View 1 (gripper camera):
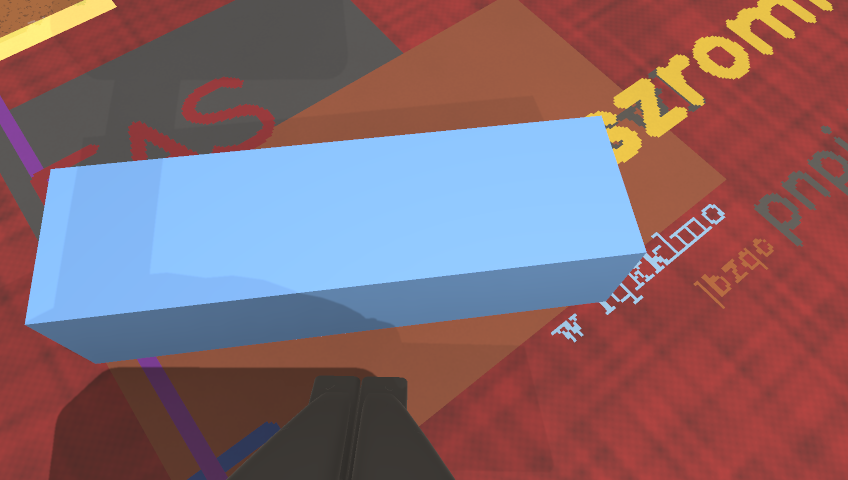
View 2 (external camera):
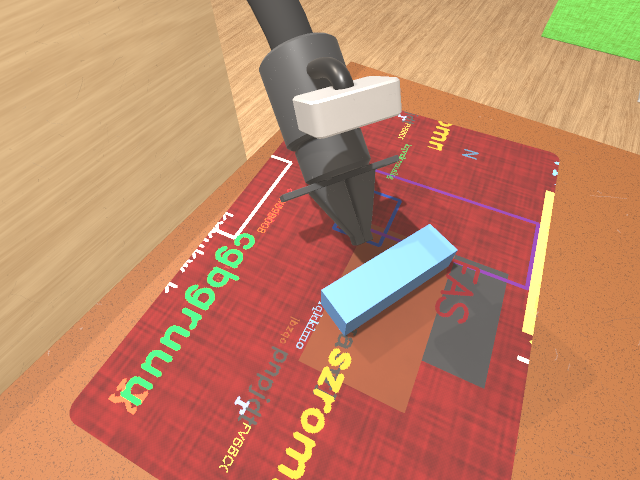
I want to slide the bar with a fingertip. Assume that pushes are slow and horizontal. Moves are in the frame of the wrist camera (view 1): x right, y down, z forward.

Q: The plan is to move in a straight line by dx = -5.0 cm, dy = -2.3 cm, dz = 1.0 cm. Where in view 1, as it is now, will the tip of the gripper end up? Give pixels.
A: [130, 283]

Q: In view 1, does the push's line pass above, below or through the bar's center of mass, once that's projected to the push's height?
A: Below it

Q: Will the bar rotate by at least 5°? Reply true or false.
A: true

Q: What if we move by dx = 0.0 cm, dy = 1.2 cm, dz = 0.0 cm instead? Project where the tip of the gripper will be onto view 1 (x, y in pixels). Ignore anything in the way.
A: [361, 465]
